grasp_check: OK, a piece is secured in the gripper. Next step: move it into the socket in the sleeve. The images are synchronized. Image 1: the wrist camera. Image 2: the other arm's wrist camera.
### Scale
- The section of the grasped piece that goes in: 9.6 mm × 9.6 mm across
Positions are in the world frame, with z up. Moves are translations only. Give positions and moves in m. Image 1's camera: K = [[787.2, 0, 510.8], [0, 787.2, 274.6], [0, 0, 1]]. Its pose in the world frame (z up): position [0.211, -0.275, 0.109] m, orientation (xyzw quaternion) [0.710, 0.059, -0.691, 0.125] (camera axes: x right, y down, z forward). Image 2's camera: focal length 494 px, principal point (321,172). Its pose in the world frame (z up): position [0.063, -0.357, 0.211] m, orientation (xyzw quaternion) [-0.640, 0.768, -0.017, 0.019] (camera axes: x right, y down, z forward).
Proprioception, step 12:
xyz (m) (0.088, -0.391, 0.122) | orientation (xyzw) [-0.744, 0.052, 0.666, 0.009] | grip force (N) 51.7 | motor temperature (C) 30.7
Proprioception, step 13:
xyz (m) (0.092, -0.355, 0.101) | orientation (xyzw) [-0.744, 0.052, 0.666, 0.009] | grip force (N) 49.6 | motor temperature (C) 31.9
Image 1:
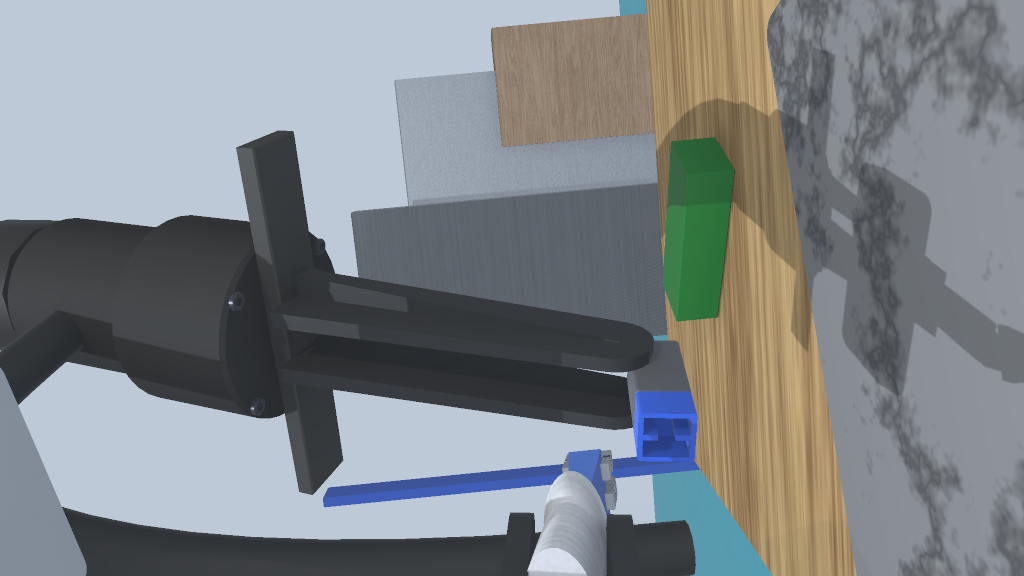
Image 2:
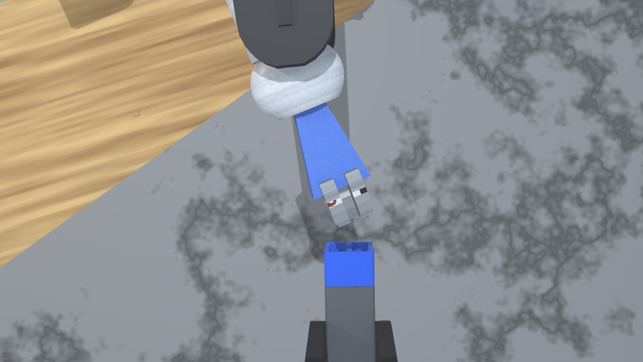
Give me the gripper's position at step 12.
(0.088, -0.391, 0.122)

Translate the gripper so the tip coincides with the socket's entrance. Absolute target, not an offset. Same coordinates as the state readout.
(0.083, -0.353, 0.083)
